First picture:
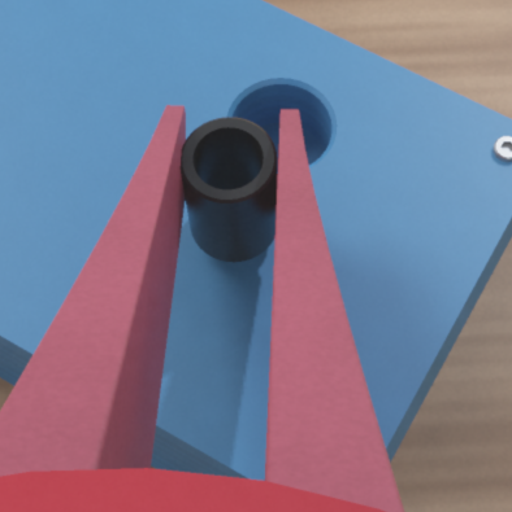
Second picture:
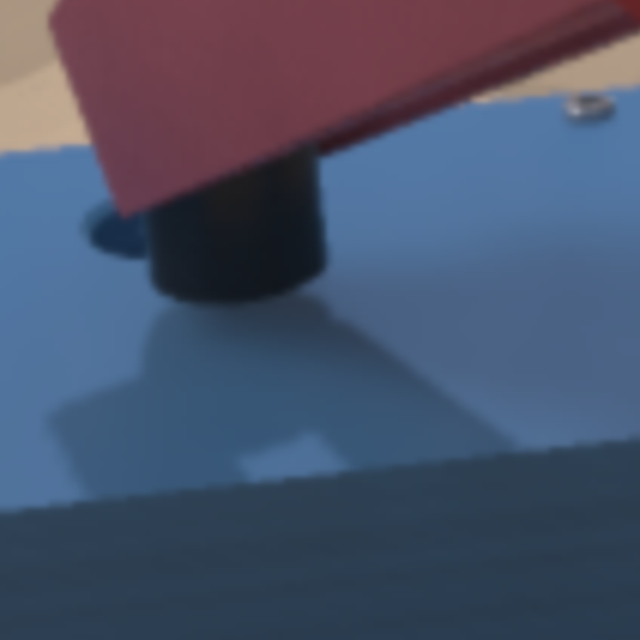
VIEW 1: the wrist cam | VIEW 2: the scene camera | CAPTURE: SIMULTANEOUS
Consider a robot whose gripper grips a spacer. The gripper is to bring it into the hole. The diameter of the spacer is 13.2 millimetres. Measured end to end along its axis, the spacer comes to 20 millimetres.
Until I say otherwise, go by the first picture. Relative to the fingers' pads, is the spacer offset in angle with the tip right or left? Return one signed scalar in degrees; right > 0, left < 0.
2

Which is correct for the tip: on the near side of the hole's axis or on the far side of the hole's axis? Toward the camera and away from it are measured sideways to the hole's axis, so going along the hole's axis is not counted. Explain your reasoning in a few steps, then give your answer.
The first picture: tip at (234, 220), hole at (281, 125)
The second picture: tip at (239, 267), hole at (192, 218)
Let g be the gap along the axis, d the offset away from the first picture's camera, and s the offset to the right in the first picture
s ≈ -7.0 mm
In the first picture it looks -14.3 mm out along the axis: 0.49 g + 0.87 d + 0.03 s = -14.3
In the second picture it looks -3.9 mm out along the axis: 0.93 g + 0.31 d + 0.18 s = -3.9
Solving: g = 3.2 mm, d = -18.0 mm
=> near side

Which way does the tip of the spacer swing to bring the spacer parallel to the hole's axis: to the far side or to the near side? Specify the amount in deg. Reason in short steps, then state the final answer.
If it were straight, the spacer would be seen about 26° from end-on
It's seen about 25° from end-on
Its back end leans 26 - 25 = 1° to the near side, so its tip points to the far side
=> 1° to the near side

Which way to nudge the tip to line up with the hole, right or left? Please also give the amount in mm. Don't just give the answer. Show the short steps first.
Tip at (234, 220), hole at (281, 125)
Gap along the axis ≈ 3.1 mm
Pushed straight in, it lands at (234, 230)
Its miss has a component of 46.2 px left
Scale that way ≈ 6.56 px/mm
Offset = 46.2 / 6.56 = 7.0 mm
=> 7.0 mm right

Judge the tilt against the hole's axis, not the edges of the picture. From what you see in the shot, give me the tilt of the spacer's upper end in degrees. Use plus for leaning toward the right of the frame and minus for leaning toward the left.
-2°
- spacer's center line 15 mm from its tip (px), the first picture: (229, 175)
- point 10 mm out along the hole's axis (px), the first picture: (282, 92)
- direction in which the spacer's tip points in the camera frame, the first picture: [0.03, 0.48, 0.88]
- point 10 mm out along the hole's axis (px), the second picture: (180, 96)
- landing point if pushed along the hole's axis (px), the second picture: (242, 307)
